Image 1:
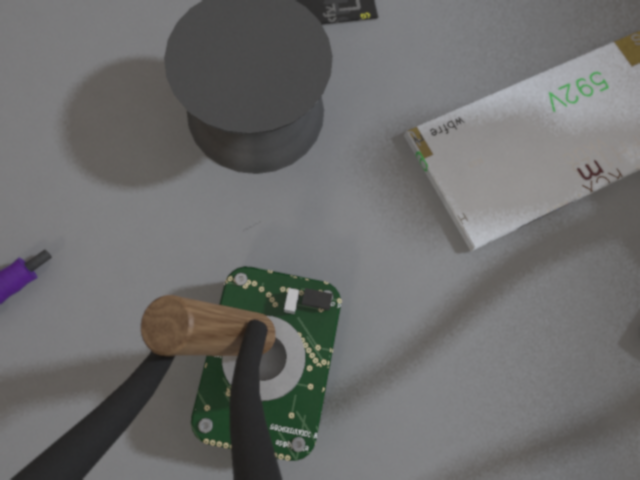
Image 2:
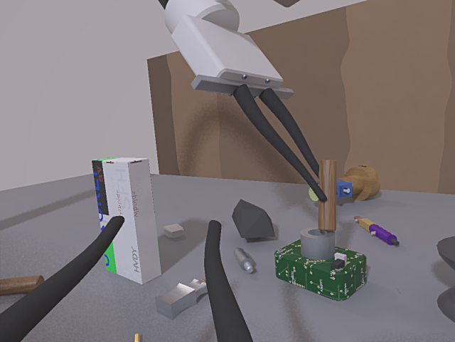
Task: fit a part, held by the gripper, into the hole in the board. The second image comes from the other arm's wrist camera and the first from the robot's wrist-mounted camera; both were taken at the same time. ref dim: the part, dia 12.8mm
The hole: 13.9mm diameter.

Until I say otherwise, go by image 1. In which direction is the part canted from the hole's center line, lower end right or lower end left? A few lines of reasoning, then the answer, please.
Lower end at (256, 334)
50 mm back along its center line: (169, 325)
If it were straight, that would be at (241, 306)
The difference has a component of 72.7 px left
At about 4.69 px/mm, that's 72.7 / 4.69 = 15.5 mm
Its back end leans asin(15.5 / 50) = 18° that way, so its lower end points right
Answer: right
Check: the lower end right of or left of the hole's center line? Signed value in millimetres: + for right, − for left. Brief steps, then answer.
Lower end at (256, 334), hole at (263, 357)
Gap along the axis ≈ 2.0 mm
Pushed straight in, it lands at (256, 335)
Its miss has a component of 7.6 px left
Scale that way ≈ 3.3 px/mm
Offset = 7.6 / 3.3 = 2.3 mm
Answer: -2.3
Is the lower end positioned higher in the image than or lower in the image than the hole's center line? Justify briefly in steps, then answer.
Lower end at (256, 334), hole at (263, 357)
Gap along the axis ≈ 2.0 mm
Pushed straight in, it lands at (256, 335)
Its miss has a component of 21.9 px up in the image
Scale that way ≈ 3.34 px/mm
Offset = 21.9 / 3.34 = 6.6 mm
Answer: higher
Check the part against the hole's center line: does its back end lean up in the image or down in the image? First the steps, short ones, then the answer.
Lower end at (256, 334)
50 mm back along its center line: (169, 325)
If it were straight, that would be at (241, 306)
The difference has a component of 17.2 px down in the image
At about 4.65 px/mm, that's 17.2 / 4.65 = 3.7 mm
Its back end leans asin(3.7 / 50) = 4° that way, so its lower end points up in the image
Answer: down
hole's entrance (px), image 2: (317, 232)
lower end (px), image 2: (327, 230)
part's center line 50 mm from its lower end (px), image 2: (327, 163)
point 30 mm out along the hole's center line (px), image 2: (316, 193)
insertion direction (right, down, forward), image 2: [0.07, 0.99, 0.16]
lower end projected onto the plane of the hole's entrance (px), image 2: (327, 232)
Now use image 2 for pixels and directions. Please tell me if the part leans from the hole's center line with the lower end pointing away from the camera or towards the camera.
towards
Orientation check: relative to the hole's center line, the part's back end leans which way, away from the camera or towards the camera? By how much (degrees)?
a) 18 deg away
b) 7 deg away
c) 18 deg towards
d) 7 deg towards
a
